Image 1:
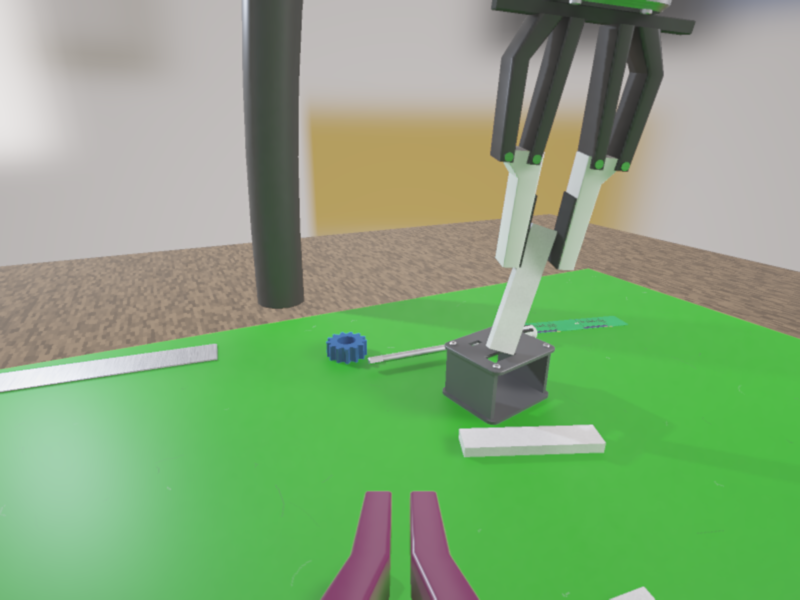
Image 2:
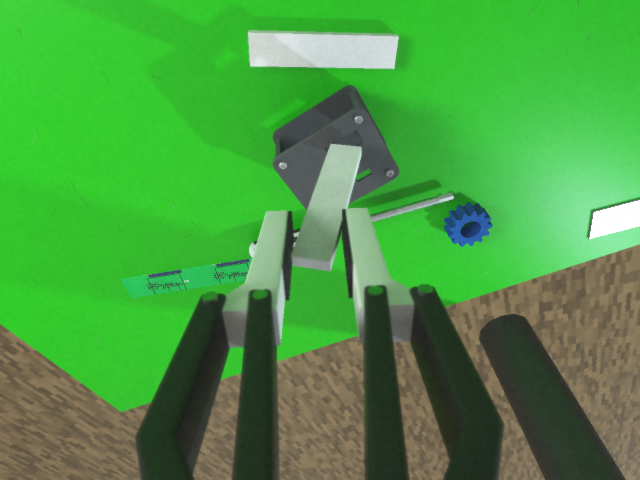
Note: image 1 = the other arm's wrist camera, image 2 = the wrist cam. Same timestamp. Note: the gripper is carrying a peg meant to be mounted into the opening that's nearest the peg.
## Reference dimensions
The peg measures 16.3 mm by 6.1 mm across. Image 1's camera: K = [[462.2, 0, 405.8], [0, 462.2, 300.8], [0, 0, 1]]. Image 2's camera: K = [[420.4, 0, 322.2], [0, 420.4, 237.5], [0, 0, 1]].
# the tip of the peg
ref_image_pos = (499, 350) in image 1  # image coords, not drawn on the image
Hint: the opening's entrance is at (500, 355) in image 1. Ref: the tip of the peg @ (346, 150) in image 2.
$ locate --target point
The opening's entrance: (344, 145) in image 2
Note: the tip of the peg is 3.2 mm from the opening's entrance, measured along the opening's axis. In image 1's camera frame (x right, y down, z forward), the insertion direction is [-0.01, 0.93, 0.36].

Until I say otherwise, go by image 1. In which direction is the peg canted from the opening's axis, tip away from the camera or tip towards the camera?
Towards

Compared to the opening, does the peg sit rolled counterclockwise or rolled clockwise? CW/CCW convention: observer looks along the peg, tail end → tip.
Clockwise

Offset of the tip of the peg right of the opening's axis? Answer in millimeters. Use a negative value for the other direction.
-0.6

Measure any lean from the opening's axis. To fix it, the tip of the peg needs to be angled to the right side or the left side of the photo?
It needs to be angled to the right side.

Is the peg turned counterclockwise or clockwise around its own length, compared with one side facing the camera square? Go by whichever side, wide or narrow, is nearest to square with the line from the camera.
Counterclockwise

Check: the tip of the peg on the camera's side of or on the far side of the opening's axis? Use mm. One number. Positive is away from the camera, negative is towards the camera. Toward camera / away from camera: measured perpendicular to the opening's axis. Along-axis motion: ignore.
0.8
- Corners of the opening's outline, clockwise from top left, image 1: (484, 356), (505, 348), (515, 353), (495, 362)
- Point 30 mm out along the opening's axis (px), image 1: (504, 310)
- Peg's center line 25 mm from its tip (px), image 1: (513, 311)
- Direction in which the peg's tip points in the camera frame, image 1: [-0.30, 0.94, 0.14]
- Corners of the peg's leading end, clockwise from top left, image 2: (330, 143), (361, 146), (361, 156), (330, 153)
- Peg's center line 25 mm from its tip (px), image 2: (336, 180)
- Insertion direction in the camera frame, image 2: [-0.09, -0.61, 0.79]
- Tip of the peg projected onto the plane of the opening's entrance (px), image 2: (345, 147)
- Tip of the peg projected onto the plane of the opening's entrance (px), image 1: (499, 354)
